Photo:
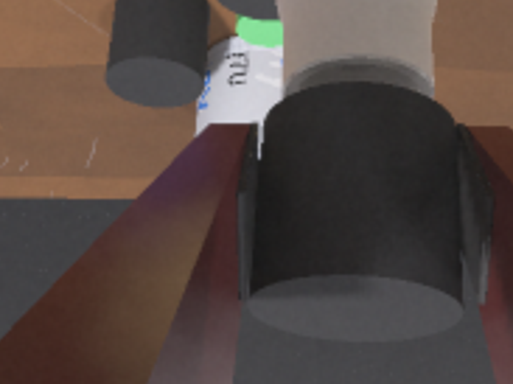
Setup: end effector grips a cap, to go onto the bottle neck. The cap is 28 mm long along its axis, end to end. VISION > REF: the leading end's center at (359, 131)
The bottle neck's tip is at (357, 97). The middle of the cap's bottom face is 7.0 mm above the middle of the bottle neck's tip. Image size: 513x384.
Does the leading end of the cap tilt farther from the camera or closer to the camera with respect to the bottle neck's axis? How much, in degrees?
farther, 1°
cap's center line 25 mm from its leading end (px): (355, 288)
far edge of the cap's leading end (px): (359, 173)
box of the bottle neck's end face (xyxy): [284, 57, 431, 130]
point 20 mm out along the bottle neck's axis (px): (359, 214)
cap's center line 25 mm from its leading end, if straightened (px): (361, 289)
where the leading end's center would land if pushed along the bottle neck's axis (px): (358, 92)
